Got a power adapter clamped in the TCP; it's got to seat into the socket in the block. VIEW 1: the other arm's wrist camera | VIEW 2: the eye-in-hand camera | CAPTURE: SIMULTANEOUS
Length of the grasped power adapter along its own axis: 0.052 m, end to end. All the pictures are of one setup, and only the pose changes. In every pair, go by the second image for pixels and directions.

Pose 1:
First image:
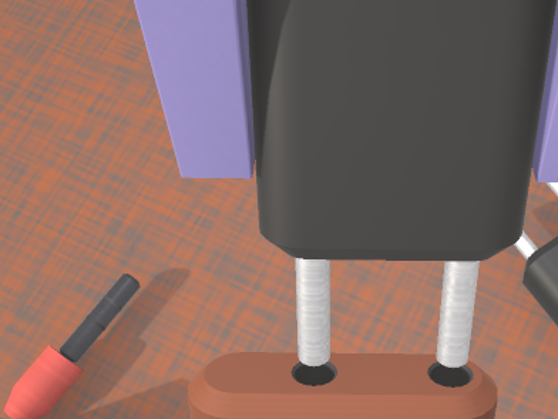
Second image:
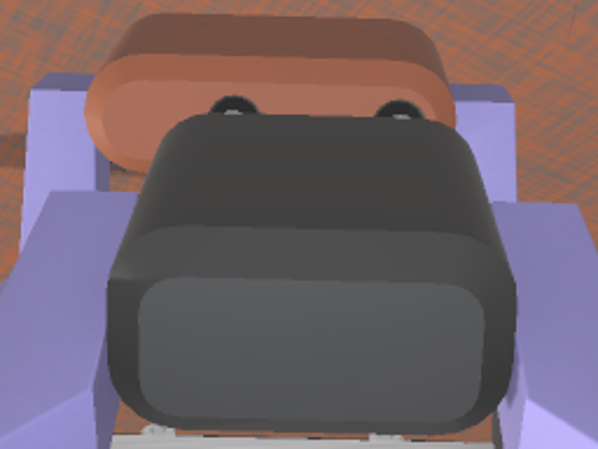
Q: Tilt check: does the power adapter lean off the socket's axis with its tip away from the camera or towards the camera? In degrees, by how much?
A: 0 deg
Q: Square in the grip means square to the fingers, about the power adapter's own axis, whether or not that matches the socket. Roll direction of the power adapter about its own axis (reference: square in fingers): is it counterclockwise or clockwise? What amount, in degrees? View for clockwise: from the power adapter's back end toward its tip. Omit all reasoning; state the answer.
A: 0 deg
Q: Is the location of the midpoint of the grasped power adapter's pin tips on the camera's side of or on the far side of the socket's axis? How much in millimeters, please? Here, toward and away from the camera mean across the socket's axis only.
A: 0.0 mm
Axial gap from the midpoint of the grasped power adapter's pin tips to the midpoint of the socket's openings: 2.1 mm

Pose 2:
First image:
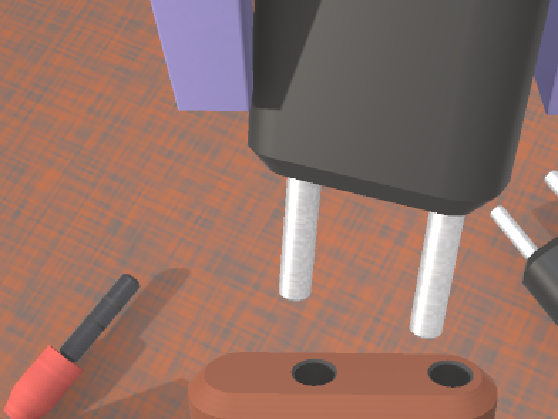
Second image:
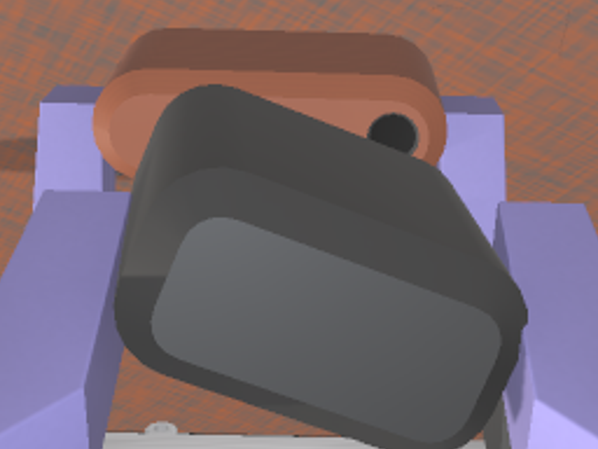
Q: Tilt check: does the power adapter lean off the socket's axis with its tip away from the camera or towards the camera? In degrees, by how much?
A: Away, 4 deg
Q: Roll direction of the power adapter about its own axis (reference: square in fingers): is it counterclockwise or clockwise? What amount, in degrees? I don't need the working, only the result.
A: Clockwise, 21 deg
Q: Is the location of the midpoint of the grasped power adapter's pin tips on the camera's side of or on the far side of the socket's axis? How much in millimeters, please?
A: Camera's side, 1.5 mm
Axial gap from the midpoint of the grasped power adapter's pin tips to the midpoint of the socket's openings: 8.6 mm

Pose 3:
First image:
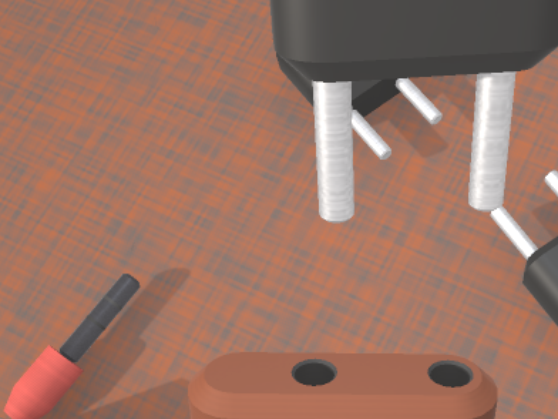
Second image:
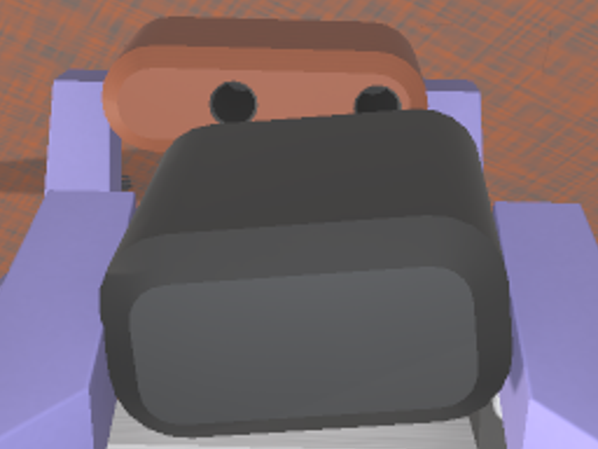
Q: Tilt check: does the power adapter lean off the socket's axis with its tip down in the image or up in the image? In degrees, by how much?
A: Up, 2 deg
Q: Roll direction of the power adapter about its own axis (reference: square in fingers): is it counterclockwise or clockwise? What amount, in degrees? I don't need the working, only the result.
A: Counterclockwise, 7 deg
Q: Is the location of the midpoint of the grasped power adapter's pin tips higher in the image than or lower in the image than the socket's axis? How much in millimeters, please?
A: Higher, 2.9 mm
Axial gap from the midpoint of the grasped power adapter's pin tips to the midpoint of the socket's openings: 23.1 mm

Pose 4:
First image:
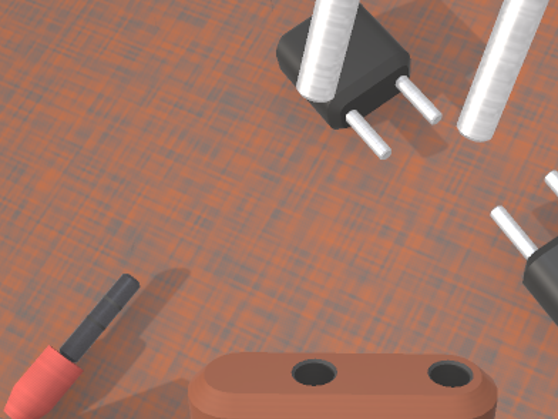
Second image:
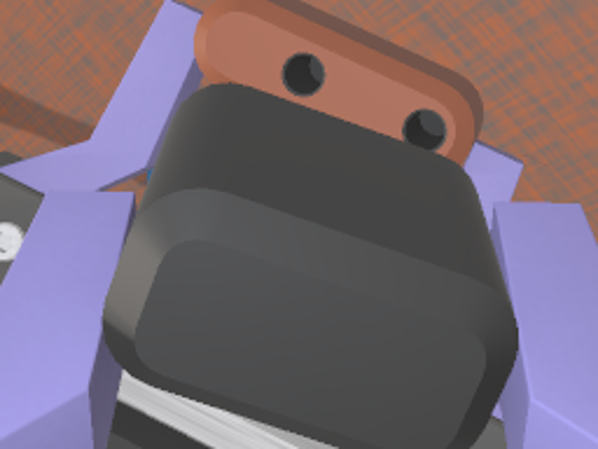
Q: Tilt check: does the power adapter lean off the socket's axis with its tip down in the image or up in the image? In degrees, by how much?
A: Up, 12 deg
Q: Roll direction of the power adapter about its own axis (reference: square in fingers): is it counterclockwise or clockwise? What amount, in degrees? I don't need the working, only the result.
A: Clockwise, 19 deg
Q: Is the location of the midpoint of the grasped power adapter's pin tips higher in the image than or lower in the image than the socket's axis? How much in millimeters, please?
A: Higher, 0.4 mm
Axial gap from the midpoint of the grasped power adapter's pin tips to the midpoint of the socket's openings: 36.0 mm
